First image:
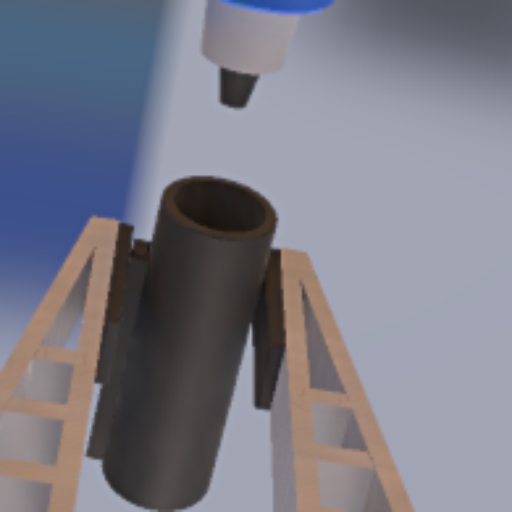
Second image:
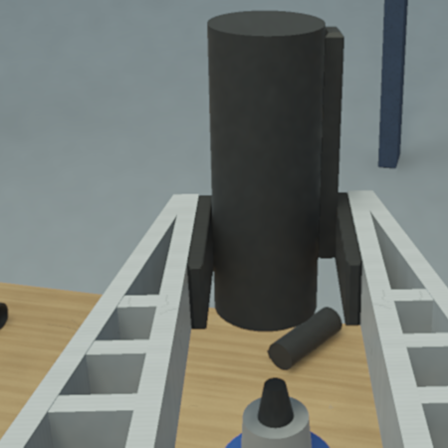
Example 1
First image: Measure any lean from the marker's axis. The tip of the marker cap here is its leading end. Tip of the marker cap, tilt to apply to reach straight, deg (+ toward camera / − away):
-2°
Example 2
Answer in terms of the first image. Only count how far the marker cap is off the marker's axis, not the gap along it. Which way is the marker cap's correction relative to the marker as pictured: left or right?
Left
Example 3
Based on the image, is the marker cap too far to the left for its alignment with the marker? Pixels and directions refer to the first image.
No
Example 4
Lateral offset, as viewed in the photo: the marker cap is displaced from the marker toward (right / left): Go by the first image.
Right
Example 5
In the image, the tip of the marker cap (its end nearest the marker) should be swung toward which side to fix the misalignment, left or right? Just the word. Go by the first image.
left
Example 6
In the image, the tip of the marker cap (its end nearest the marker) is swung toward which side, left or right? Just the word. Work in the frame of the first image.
right
